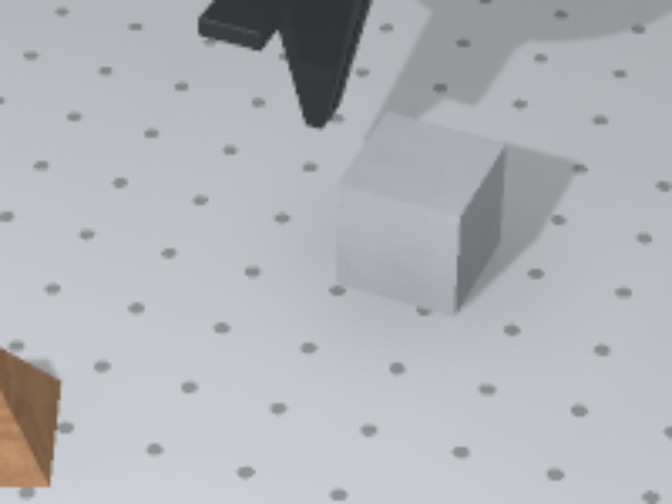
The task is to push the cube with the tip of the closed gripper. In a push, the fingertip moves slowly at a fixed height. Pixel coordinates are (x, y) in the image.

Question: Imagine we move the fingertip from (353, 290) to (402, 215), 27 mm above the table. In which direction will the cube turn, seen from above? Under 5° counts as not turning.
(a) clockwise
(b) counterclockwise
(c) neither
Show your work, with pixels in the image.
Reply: In the image, it goes mostly up.
The center of mass is at (420, 213). Projected to the push's height, it's at (421, 191).
The push's line passes through the center of mass.
Pushing up, through the center of mass, slides it with almost no turn.
Answer: c
